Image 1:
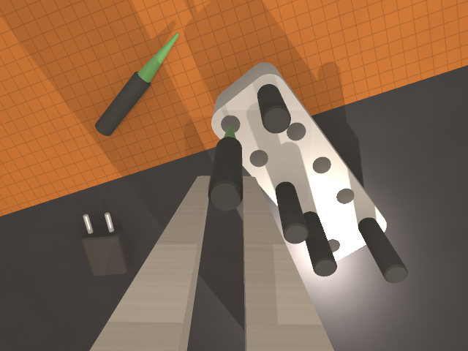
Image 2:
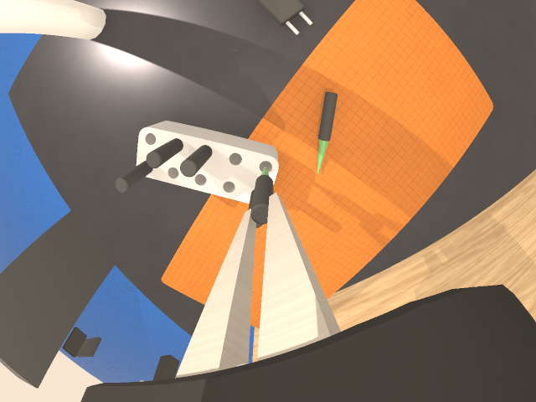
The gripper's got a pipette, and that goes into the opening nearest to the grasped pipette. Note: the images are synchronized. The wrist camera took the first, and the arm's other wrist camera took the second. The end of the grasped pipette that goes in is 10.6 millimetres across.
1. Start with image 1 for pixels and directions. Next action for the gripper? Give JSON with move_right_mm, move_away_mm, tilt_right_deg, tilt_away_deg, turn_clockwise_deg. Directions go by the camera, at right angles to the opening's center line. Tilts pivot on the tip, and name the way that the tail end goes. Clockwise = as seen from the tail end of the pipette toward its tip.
{"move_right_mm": -0.1, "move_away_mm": -0.3, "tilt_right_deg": 0, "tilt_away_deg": 0, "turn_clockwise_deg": 0}
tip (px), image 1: x=230, y=125
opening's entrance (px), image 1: x=230, y=124
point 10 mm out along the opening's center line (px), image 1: x=230, y=129
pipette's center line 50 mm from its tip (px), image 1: x=228, y=155
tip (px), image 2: x=265, y=167
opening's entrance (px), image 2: x=265, y=167
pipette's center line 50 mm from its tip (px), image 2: x=264, y=186
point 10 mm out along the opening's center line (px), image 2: x=265, y=170
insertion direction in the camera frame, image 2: [0.01, -0.43, 0.90]
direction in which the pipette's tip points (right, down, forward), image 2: [0.01, -0.43, 0.90]
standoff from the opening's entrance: 2.1 mm
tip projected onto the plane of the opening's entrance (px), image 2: x=265, y=166
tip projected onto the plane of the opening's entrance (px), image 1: x=230, y=124
